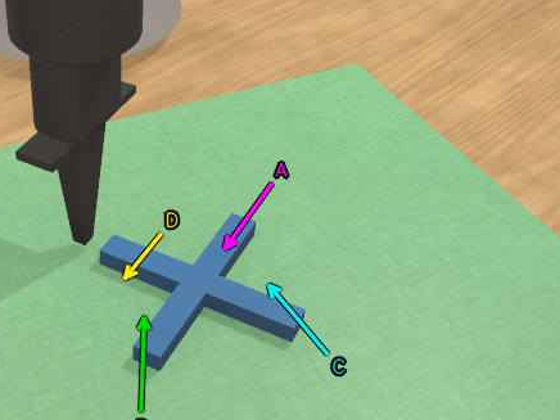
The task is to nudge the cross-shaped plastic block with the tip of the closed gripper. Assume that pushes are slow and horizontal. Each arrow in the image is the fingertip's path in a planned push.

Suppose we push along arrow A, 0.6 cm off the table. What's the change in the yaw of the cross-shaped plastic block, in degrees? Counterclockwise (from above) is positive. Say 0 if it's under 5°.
0
